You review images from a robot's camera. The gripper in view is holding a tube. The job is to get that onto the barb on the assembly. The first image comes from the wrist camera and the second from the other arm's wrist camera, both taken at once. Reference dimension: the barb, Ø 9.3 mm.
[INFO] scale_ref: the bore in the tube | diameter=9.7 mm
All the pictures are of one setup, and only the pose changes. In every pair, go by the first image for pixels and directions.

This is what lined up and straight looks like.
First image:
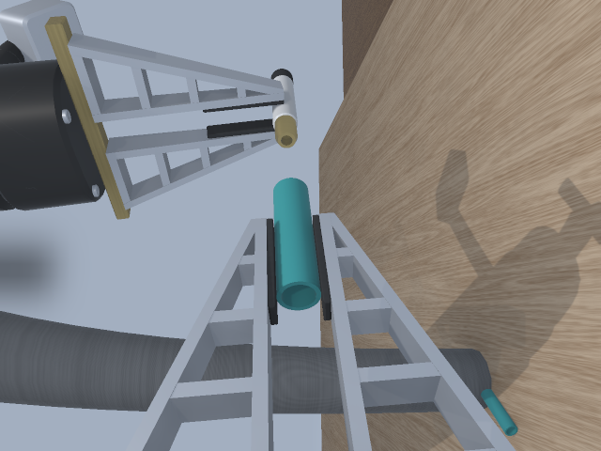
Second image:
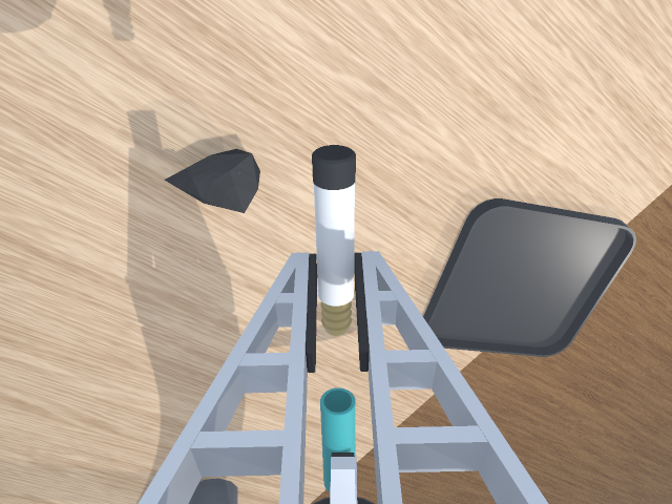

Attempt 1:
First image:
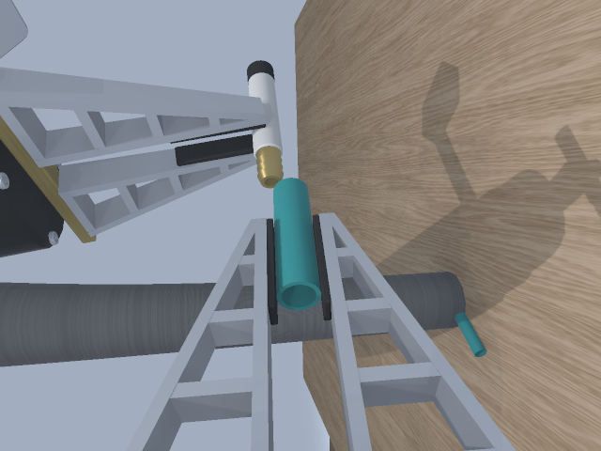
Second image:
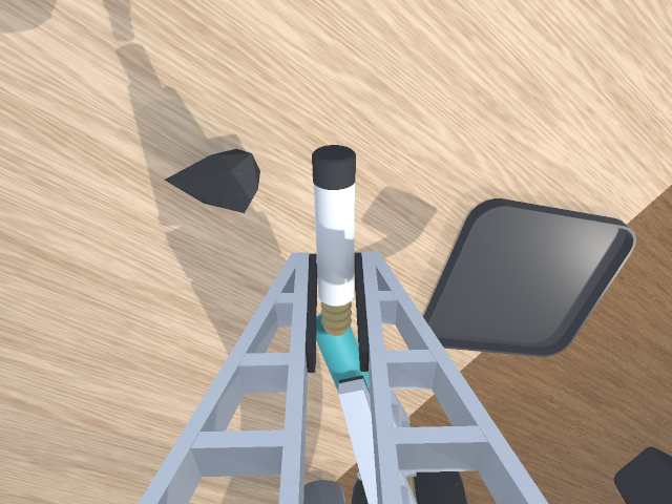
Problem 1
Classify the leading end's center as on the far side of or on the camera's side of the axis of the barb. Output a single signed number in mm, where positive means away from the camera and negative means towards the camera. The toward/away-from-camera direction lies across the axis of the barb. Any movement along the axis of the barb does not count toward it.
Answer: 3
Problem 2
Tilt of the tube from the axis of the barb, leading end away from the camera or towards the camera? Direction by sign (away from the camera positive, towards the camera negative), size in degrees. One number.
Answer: 17
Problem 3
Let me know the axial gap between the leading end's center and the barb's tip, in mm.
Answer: 3 mm

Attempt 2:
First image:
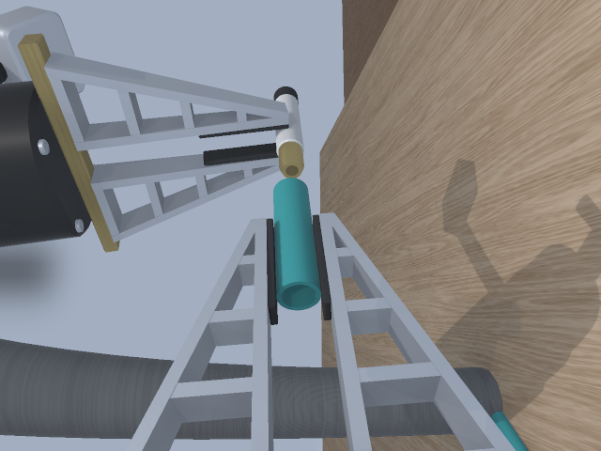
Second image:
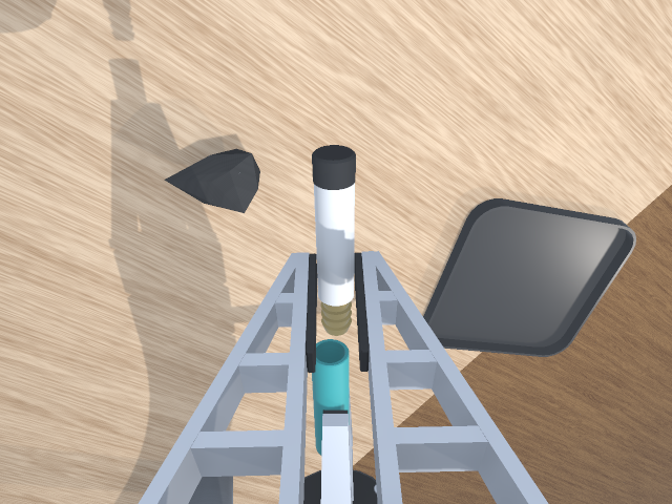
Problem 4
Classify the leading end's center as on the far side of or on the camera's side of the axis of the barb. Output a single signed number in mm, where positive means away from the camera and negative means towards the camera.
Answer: 2
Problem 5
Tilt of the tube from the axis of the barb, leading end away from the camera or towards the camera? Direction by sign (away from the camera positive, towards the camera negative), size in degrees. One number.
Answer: 0
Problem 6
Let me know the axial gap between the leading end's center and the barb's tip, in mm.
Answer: 9 mm

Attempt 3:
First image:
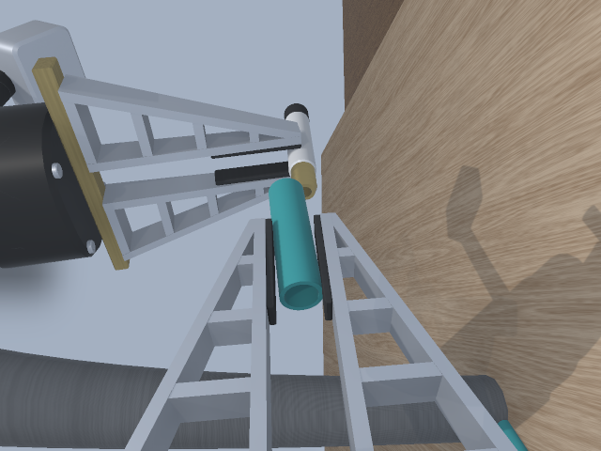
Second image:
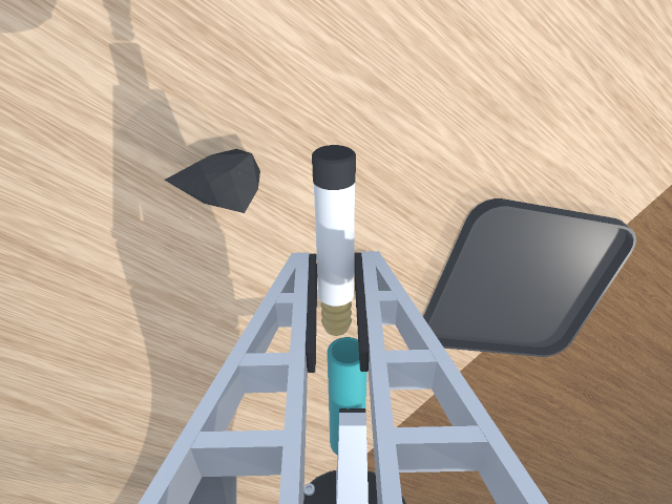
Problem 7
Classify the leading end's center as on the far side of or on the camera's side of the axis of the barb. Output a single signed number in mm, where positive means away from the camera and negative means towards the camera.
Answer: -3
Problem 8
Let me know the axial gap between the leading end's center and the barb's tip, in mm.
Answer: 3 mm

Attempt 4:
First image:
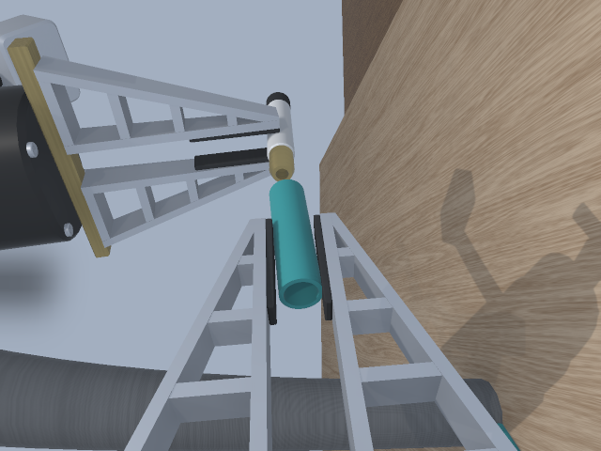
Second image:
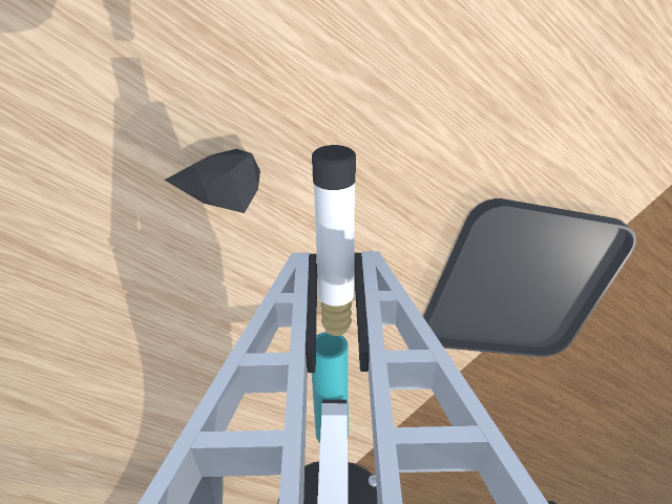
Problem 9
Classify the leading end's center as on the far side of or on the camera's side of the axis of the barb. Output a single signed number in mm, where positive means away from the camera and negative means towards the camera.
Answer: 3
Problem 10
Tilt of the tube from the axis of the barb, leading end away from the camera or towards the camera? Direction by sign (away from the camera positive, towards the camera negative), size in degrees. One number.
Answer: 0
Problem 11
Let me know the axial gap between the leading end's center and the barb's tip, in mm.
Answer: 8 mm
